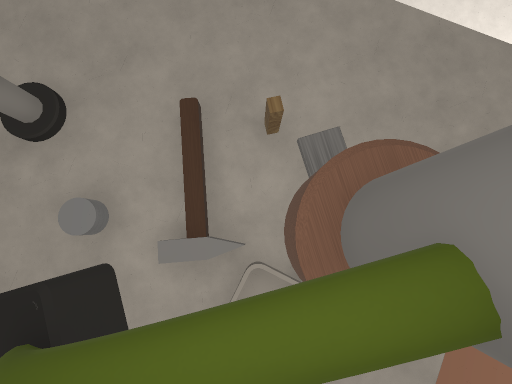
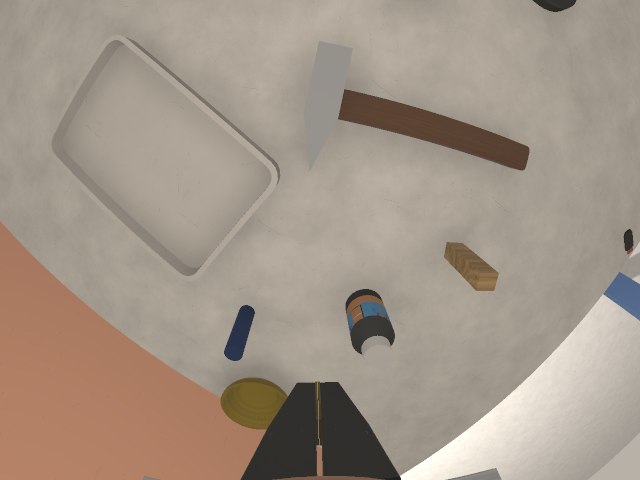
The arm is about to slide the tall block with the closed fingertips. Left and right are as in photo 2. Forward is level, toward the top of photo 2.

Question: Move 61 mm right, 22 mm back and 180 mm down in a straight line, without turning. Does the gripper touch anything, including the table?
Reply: No
